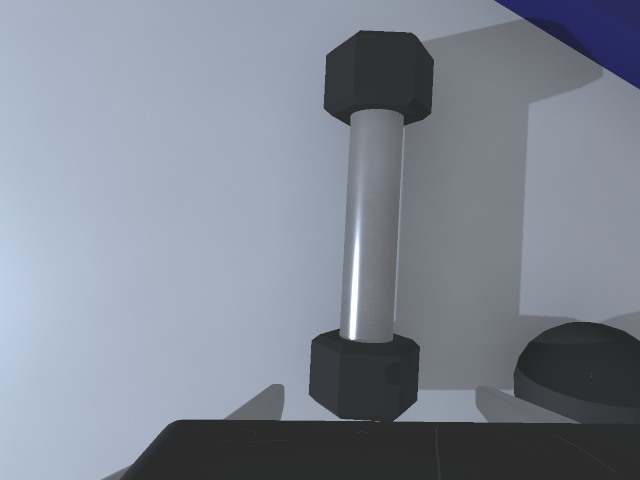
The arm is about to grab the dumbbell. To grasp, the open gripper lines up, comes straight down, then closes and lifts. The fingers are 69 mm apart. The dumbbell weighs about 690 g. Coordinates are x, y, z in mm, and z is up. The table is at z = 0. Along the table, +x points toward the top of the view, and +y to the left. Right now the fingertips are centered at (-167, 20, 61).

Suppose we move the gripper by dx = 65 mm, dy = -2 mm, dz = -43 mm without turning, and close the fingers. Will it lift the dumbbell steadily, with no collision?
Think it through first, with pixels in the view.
Open fingertips: (297, 222) and (446, 223)
Their height above the table: 18 mm
Way in: clear.
The fingers overlap it by 15 mm from their tips.
Width at the pads: 23 mm
Once gripped, the pads press on it head-on.
Weight: about 690 g
Center of mass: (371, 226), 2 mm horizontally from the middle of where it's gripped
The pads can hold that.
Answer: Yes.
